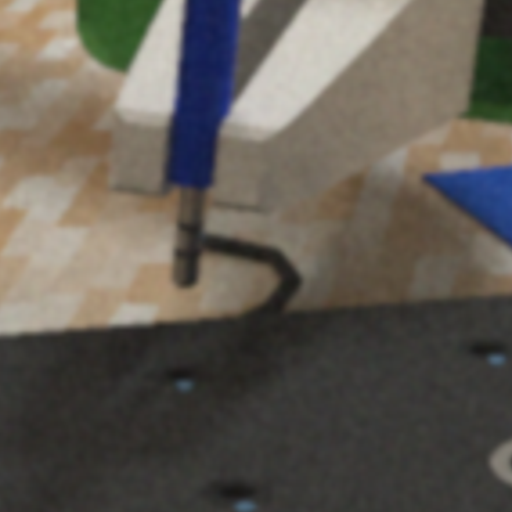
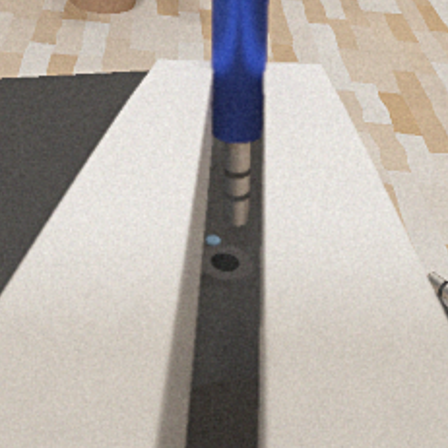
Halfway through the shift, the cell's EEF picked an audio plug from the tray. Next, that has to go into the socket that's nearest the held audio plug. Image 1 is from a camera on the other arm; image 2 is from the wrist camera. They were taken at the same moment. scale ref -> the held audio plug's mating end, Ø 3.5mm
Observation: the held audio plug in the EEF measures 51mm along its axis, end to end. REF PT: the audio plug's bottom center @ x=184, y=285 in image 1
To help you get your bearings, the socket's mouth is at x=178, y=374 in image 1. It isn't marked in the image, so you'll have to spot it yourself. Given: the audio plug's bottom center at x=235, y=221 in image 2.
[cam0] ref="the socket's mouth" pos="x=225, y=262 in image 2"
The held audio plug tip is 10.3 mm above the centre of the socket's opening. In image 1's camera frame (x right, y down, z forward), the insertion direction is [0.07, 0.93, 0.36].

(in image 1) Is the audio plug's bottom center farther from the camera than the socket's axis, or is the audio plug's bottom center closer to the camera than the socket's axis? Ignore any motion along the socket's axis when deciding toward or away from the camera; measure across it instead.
Farther

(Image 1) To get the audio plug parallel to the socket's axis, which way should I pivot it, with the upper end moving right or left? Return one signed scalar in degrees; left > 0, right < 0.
7
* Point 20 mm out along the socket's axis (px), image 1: x=174, y=223
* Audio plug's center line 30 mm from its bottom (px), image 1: x=207, y=54
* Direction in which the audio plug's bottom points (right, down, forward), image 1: [-0.04, 0.92, 0.40]
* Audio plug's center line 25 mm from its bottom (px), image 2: x=239, y=52
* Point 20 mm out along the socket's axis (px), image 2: x=244, y=140
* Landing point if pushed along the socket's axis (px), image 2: x=225, y=284
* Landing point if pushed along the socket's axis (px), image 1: x=185, y=361

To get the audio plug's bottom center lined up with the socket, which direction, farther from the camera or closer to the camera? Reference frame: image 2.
Farther
